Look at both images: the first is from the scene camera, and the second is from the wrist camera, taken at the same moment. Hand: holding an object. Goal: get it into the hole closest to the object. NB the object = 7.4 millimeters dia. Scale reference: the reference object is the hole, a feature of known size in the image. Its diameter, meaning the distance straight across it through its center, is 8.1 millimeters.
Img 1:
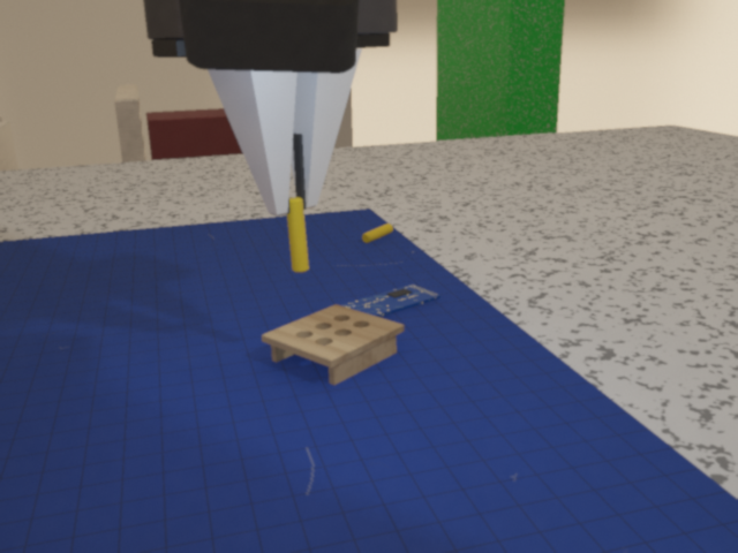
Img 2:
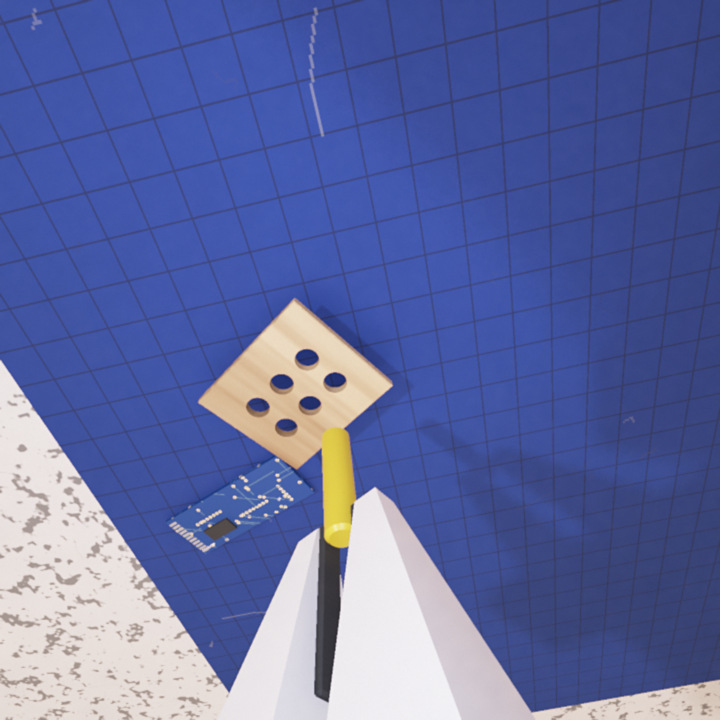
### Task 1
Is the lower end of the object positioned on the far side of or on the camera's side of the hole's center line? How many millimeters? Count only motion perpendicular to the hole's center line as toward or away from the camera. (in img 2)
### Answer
1.2 mm to the camera's side
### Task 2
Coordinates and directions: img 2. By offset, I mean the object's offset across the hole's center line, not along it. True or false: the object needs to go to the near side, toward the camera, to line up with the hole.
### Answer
False
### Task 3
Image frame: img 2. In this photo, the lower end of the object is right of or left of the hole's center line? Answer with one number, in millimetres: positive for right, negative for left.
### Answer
0.0
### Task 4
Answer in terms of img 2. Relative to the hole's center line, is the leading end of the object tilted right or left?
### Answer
Left
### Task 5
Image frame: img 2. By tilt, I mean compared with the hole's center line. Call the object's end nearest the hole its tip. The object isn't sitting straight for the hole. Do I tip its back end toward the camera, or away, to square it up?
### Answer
Toward
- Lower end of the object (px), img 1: (300, 270)
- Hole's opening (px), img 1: (304, 334)
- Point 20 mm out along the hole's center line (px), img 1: (302, 293)
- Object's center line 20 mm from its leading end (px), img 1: (296, 226)
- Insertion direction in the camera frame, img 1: [0.02, 0.95, 0.32]
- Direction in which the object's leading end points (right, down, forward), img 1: [0.07, 0.96, 0.27]
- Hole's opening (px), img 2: (335, 382)
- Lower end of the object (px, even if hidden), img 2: (335, 436)
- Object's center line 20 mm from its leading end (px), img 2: (339, 492)
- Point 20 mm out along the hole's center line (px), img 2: (335, 416)
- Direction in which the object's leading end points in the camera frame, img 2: [-0.09, -0.50, 0.86]
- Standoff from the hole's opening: 31.0 mm
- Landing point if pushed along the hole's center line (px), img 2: (335, 379)
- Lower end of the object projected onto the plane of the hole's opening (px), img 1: (304, 335)
